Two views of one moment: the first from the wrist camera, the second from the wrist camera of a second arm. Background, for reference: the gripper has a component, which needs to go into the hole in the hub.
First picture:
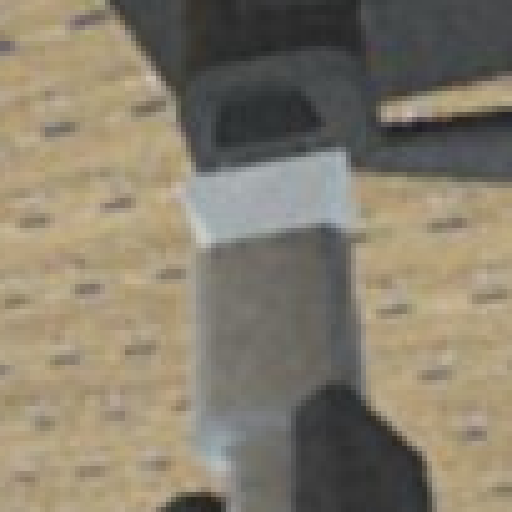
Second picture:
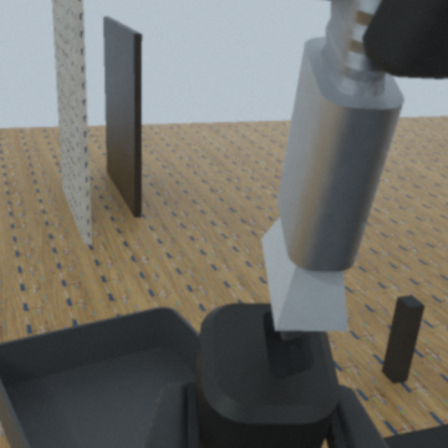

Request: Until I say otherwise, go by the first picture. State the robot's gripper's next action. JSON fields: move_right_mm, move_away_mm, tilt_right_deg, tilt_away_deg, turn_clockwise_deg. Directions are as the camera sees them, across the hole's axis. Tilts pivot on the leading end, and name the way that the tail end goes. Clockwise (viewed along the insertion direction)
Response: {"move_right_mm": 0.1, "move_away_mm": -0.2, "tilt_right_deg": 0, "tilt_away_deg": 0, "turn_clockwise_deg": 0}
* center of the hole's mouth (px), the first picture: [265, 117]
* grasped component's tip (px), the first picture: [266, 160]
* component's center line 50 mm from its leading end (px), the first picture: [286, 455]
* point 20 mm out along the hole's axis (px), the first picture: [271, 212]
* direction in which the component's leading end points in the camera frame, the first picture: [-0.05, -0.64, 0.76]
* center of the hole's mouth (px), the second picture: [288, 343]
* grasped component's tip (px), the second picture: [294, 311]
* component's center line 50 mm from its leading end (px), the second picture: [355, 50]
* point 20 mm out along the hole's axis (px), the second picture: [306, 269]
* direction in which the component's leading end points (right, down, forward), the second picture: [-0.07, 0.73, 0.68]
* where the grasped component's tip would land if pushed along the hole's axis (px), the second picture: [287, 343]
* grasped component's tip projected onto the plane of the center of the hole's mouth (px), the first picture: [264, 119]
